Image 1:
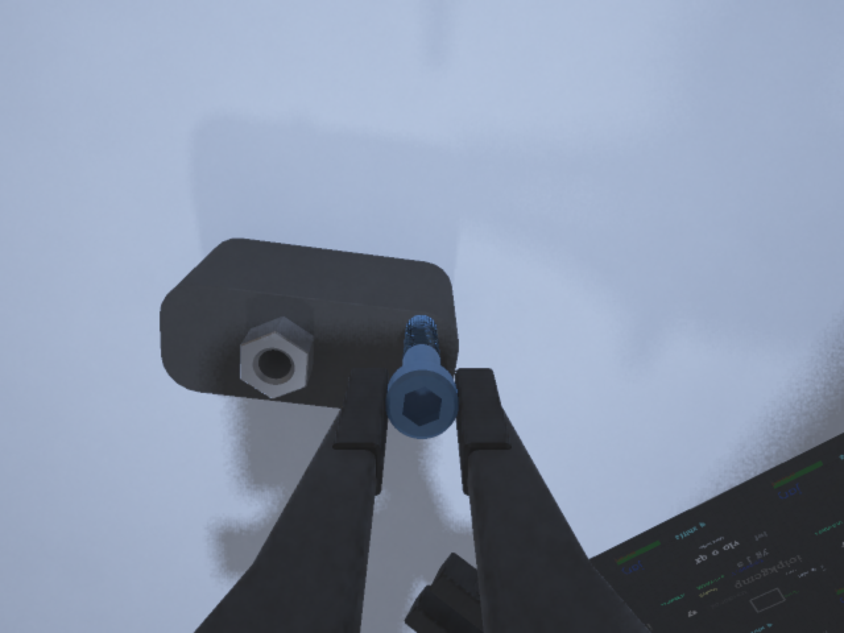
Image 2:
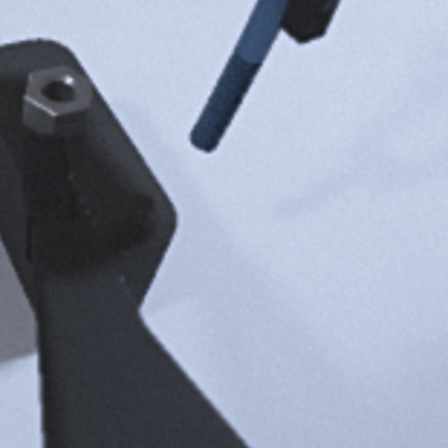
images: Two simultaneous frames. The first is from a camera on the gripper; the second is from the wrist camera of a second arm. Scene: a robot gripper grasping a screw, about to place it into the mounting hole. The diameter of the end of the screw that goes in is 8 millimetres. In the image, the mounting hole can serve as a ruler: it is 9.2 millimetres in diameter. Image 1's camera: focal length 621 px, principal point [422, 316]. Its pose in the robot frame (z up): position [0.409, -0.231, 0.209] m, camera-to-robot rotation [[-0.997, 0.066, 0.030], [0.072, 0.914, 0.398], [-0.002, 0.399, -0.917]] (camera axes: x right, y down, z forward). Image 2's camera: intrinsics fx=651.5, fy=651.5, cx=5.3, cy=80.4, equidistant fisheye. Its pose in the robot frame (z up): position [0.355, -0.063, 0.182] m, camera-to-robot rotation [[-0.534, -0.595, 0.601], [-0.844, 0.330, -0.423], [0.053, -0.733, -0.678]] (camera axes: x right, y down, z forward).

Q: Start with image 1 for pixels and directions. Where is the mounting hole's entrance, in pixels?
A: [273, 366]

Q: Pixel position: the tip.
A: [421, 329]

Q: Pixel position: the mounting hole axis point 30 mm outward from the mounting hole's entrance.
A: [245, 427]

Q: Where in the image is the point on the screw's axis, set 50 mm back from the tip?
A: [421, 398]

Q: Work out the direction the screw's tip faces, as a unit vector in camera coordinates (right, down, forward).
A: [0.00, -0.22, 0.98]

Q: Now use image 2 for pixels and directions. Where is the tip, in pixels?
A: [202, 142]

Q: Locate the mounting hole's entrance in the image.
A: [59, 88]

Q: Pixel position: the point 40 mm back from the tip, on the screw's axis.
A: [271, 10]

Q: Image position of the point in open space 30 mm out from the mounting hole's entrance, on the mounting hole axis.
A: [72, 3]

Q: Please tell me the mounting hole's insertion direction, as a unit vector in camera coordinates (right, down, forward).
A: [-0.05, 0.73, 0.68]

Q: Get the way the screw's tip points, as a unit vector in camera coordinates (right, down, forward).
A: [-0.22, 0.77, 0.60]

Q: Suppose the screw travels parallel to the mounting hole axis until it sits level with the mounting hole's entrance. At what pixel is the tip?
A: [192, 168]

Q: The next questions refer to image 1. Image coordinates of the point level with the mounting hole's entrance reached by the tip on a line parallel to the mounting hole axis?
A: [421, 313]

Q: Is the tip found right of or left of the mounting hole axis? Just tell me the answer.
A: Right

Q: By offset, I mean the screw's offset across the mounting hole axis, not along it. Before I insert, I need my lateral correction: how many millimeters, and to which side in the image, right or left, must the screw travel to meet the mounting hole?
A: 35.0 mm, left

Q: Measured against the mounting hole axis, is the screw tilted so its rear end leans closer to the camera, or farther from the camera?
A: Closer

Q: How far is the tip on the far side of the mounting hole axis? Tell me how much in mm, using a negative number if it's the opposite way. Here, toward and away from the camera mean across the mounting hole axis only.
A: -26.6

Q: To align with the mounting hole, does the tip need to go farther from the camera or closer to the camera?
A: Farther

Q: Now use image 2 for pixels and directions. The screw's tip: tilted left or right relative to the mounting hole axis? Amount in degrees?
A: Left, 8°

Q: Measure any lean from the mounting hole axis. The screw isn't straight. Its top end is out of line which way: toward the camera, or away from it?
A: away
